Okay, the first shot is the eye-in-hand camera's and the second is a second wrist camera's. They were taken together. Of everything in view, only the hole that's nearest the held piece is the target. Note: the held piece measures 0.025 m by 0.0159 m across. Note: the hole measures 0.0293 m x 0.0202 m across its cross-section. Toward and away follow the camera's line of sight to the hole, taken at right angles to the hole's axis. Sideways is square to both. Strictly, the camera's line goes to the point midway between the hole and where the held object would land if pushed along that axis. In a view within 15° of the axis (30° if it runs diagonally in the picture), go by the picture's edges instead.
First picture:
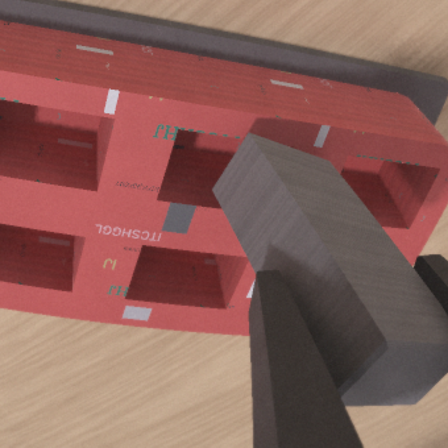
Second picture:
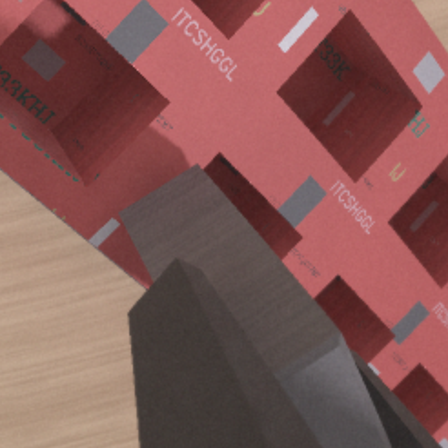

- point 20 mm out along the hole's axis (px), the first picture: (243, 228)
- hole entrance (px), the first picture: (226, 174)
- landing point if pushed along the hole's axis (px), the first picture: (266, 162)
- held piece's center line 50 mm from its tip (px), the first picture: (375, 333)
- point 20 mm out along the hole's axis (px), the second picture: (272, 292)
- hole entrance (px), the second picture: (225, 235)
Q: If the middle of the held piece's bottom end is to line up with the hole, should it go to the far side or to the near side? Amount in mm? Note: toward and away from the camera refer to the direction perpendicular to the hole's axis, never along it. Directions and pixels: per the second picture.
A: far side, 8 mm
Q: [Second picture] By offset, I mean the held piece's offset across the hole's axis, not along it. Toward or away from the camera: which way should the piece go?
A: Away from the camera
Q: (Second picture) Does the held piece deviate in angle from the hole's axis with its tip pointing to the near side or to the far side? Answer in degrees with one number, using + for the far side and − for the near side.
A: 9
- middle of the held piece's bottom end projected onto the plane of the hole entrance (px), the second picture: (179, 229)
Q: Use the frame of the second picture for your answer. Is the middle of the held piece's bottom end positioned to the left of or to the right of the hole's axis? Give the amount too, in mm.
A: left, 6 mm
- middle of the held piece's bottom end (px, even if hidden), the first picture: (271, 172)
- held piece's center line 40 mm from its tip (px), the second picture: (262, 356)
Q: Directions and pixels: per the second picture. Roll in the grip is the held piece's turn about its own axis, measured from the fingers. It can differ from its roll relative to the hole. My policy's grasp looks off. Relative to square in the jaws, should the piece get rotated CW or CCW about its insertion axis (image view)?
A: CCW
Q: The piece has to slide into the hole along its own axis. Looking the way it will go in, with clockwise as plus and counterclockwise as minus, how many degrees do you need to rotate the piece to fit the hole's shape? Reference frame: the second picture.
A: -15°
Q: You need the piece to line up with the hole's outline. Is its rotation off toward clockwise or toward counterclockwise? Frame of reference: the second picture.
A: It's off toward clockwise.
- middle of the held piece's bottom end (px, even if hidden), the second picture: (188, 241)
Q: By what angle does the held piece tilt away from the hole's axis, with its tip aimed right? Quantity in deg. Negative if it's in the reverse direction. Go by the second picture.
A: 1
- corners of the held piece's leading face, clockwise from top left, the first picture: (248, 134), (322, 160), (291, 206), (216, 184)
